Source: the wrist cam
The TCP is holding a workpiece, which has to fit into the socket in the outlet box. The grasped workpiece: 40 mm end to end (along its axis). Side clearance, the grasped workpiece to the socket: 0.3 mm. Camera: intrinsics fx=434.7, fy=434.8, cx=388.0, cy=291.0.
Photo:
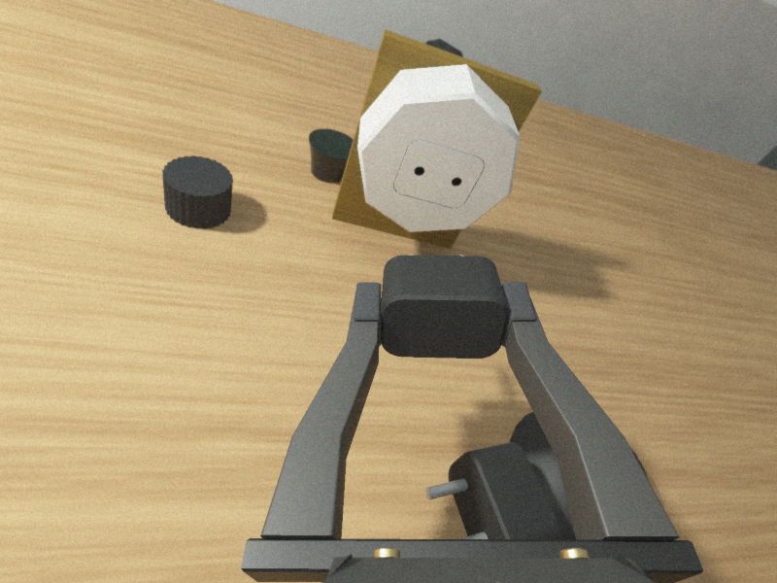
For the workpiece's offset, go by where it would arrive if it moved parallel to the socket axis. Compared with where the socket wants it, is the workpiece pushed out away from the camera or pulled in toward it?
Pulled in
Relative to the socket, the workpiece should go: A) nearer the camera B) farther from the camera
B
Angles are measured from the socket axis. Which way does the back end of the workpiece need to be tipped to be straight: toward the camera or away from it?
The back end needs to be tipped away from the camera.
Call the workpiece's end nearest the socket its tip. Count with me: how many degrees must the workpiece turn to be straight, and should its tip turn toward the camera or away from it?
11 degrees, toward the camera.
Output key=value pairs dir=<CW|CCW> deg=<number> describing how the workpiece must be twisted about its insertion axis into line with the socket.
dir=CW deg=18
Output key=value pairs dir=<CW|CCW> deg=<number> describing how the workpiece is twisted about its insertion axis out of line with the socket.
dir=CCW deg=18
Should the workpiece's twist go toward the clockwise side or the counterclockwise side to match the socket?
clockwise
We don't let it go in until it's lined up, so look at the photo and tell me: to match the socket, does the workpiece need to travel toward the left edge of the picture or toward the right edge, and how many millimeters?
Toward the right edge, 4.8 mm
